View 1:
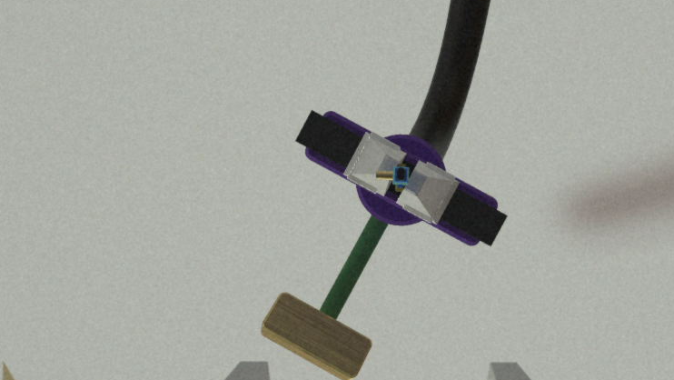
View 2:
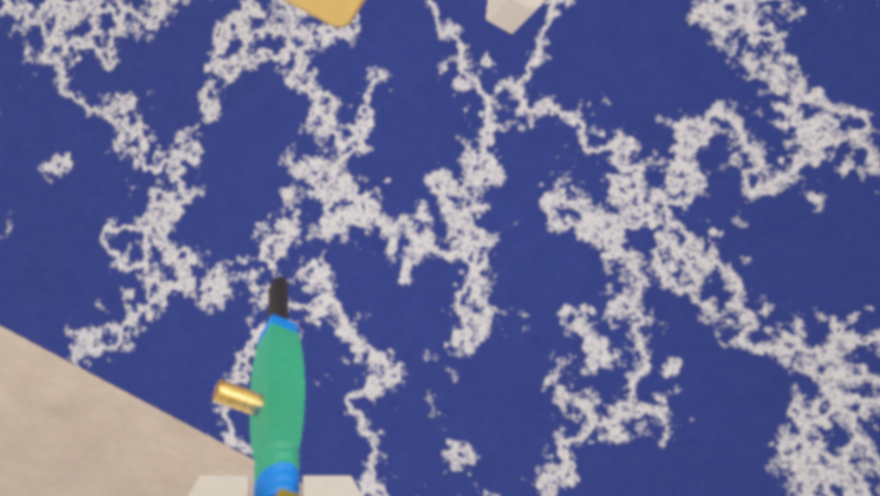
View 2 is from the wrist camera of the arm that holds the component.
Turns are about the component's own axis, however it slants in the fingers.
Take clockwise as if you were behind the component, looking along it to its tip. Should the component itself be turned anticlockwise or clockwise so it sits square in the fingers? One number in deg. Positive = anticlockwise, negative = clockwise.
25.2
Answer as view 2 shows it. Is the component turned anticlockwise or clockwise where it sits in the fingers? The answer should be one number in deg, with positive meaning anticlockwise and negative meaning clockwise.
-25.2
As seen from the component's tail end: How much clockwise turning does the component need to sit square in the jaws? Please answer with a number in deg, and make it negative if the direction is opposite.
-25.2
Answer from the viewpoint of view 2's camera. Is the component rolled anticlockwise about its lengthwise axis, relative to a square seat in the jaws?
No
